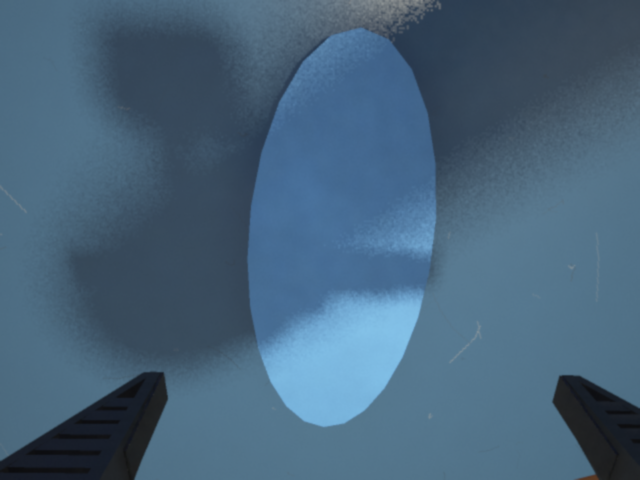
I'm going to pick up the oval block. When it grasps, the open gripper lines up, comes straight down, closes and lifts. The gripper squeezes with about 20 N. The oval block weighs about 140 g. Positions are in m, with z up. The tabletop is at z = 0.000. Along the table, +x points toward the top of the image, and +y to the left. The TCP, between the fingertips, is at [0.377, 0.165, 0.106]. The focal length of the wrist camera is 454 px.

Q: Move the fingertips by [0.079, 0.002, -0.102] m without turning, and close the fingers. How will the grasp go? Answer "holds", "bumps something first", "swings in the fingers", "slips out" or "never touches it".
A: slips out

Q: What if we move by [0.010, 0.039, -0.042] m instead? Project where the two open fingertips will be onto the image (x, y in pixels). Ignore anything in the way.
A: [81, 267] and [374, 269]

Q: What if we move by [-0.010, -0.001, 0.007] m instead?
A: [166, 439] and [565, 442]

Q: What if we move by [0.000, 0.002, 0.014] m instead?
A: [135, 430] and [575, 434]

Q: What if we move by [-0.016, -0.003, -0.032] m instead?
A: [213, 355] and [505, 357]

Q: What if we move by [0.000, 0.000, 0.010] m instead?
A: [151, 417] and [577, 421]

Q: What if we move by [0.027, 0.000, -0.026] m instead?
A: [182, 239] and [531, 242]
